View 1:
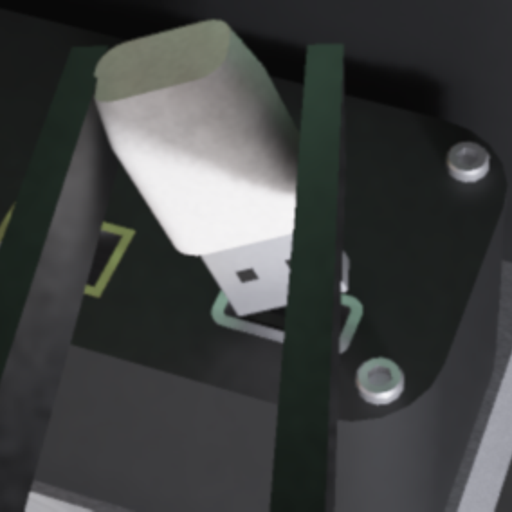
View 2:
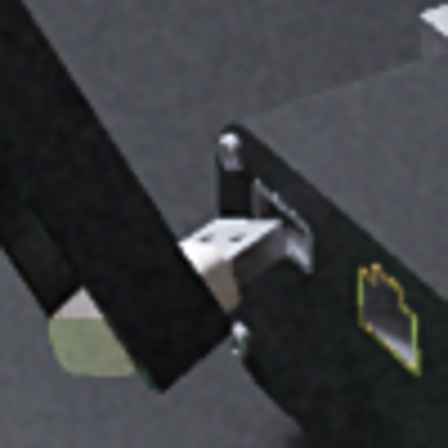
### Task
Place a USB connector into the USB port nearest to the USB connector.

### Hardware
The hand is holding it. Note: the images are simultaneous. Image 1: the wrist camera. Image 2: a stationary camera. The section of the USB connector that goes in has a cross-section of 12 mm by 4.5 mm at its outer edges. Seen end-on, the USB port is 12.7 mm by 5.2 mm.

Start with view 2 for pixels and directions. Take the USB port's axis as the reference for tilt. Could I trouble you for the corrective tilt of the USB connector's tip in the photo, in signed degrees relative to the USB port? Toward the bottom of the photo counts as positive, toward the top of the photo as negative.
+11°
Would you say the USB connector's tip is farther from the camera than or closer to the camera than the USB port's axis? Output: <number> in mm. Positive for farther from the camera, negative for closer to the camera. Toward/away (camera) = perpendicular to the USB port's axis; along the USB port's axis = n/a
0.9
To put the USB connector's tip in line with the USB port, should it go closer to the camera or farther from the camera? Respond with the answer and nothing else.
Closer
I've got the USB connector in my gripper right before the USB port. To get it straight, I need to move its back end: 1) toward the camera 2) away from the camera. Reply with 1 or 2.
2
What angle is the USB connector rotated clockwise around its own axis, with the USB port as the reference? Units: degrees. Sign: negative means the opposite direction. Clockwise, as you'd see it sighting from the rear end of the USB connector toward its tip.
-19
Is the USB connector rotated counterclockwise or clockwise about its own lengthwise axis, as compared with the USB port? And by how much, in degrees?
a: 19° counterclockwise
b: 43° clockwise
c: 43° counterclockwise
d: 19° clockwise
a
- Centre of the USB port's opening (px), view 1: (287, 311)
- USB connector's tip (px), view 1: (294, 288)
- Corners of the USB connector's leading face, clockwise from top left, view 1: (241, 284), (349, 259), (348, 292), (238, 317)
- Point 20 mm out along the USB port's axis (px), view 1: (276, 191)
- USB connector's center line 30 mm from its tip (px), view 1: (173, 82)
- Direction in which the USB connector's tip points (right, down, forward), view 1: [0.32, 0.70, 0.64]
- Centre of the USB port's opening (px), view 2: (282, 226)
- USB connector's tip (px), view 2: (254, 235)
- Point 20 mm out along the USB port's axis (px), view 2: (150, 273)
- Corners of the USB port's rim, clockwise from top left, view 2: (257, 188), (306, 232), (308, 265), (259, 221)
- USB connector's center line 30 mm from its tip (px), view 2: (103, 336)
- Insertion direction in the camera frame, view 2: [0.87, -0.24, 0.43]
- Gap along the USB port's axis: 3.9 mm
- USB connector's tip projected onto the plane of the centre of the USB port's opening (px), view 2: (279, 226)
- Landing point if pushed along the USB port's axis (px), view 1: (295, 309)
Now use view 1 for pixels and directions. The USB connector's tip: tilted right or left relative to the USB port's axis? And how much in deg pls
Right, 18°
